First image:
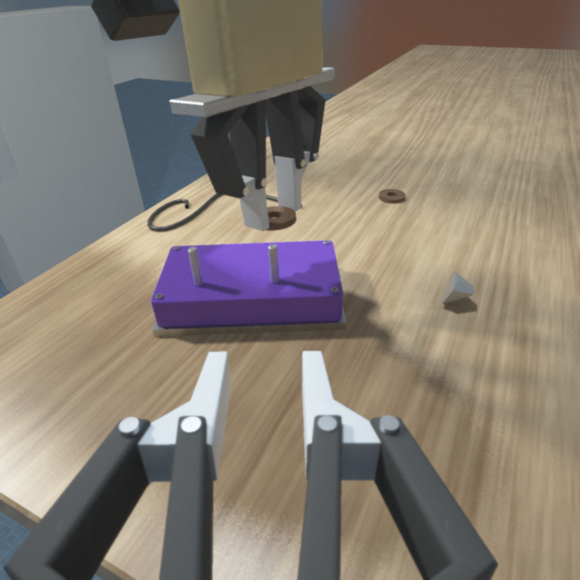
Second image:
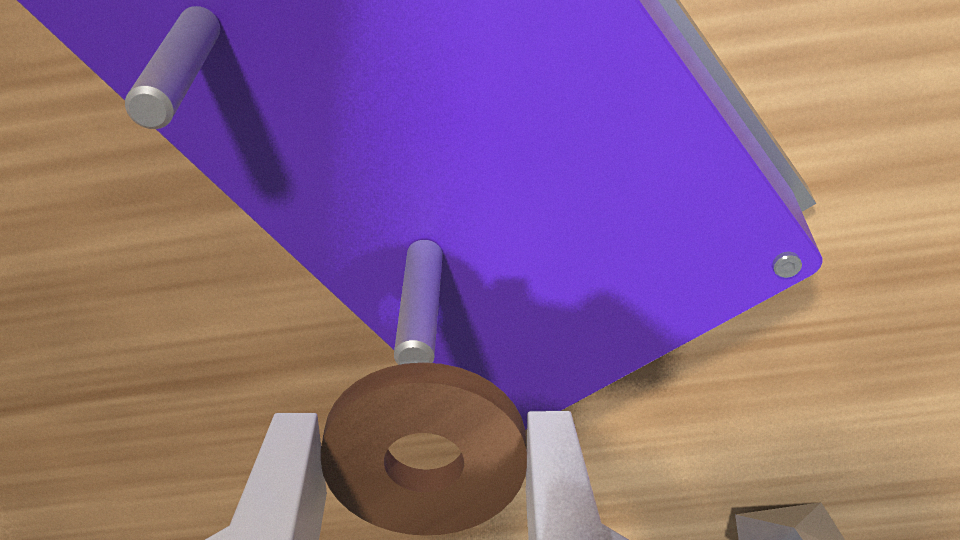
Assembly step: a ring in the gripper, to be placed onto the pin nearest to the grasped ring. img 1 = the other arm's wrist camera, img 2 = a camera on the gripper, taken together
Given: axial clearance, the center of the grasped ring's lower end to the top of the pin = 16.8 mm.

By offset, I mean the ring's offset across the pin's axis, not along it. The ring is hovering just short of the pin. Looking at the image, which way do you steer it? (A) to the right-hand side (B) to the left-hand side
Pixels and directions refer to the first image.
B
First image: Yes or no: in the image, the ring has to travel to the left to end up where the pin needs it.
Yes
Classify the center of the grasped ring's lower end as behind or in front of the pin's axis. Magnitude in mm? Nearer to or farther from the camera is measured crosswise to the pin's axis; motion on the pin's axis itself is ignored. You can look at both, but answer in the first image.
Behind, 1.9 mm
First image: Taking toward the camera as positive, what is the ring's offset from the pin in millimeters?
-1.9 mm
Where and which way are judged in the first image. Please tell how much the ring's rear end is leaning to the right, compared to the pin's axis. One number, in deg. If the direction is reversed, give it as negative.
-1.5
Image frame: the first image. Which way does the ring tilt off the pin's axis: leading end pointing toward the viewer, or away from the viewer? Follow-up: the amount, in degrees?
Toward, 2.9°
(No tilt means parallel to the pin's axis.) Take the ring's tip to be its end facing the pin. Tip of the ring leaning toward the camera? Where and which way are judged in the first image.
Yes
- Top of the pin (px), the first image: (272, 245)
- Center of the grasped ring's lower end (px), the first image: (274, 221)
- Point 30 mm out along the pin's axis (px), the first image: (270, 203)
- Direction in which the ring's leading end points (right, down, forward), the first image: [0.06, 0.83, 0.55]
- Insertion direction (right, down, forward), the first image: [0.03, 0.81, 0.59]
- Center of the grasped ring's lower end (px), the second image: (425, 440)
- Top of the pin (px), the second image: (413, 359)
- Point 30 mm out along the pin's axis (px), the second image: (397, 514)
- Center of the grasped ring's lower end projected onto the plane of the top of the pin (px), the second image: (432, 360)
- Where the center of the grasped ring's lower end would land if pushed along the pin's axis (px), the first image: (275, 244)
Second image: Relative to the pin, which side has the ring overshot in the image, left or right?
Right
